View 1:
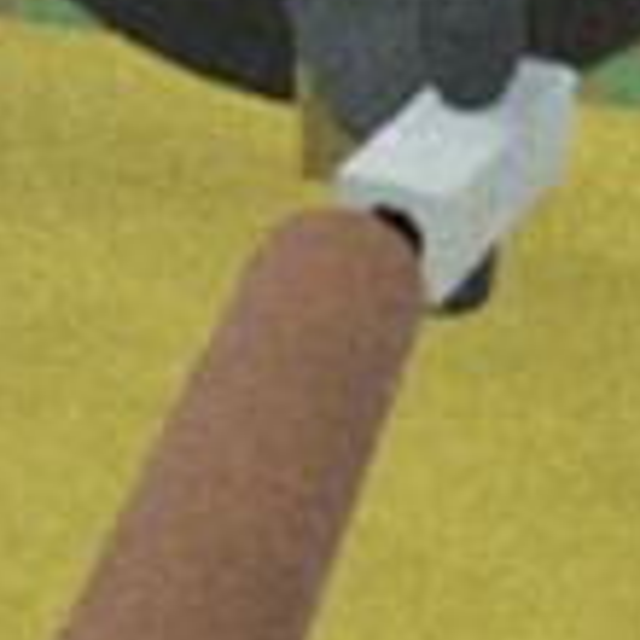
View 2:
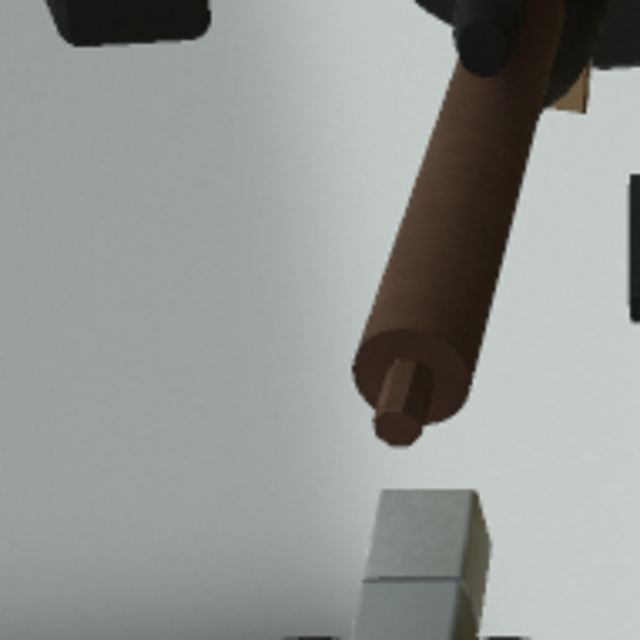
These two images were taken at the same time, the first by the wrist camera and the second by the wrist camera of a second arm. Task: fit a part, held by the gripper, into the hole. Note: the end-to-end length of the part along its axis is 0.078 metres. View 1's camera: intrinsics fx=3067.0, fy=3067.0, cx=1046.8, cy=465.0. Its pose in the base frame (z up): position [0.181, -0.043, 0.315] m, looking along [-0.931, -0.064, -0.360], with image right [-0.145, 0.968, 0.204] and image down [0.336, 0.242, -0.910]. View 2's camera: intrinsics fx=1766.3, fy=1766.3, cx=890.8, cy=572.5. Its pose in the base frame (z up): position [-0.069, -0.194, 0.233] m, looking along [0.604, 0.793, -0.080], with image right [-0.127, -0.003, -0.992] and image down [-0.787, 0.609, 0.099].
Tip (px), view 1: (359, 238)
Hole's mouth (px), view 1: (388, 239)
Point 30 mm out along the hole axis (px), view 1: (171, 459)
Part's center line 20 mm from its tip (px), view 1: (288, 401)
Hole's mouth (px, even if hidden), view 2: (436, 520)
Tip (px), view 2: (396, 429)
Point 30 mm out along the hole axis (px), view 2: (483, 241)
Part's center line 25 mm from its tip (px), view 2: (447, 259)
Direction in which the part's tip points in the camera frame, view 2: [0.03, 0.66, -0.75]
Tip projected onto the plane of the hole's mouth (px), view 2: (375, 537)
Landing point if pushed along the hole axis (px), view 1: (427, 170)

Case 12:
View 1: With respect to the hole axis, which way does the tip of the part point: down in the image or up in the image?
Up

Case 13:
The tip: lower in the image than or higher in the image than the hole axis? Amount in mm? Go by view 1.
4.4 mm higher

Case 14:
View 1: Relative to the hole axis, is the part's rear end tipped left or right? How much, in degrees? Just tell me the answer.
11° right

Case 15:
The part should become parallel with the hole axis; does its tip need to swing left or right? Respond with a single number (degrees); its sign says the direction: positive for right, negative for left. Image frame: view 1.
11
